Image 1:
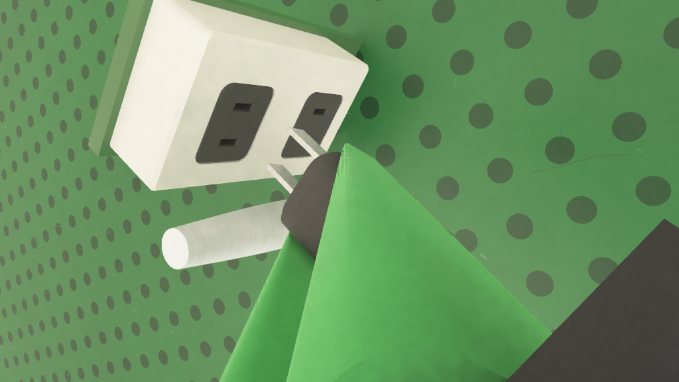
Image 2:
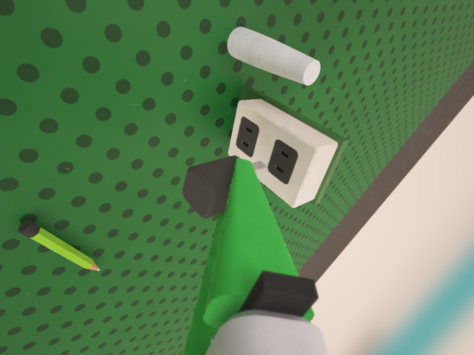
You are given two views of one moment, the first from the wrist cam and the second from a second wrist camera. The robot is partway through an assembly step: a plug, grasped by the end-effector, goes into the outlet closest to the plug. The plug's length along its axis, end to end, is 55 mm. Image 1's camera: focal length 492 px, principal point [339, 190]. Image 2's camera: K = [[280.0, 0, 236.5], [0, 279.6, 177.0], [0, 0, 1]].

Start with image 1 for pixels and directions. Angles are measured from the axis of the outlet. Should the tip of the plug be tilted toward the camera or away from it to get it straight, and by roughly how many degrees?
Toward the camera, 3°
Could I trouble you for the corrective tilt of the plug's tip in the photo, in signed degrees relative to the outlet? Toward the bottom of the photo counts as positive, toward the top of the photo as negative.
+4°
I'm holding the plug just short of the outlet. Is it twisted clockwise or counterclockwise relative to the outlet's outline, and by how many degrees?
Clockwise, 6 degrees.
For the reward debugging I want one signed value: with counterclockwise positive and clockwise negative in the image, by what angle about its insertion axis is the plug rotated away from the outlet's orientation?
-6°
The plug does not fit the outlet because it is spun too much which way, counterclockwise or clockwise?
clockwise
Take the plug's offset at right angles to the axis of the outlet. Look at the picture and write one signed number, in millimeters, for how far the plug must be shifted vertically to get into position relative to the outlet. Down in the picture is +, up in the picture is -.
+4.1 mm
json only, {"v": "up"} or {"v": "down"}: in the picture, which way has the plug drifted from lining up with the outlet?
{"v": "up"}
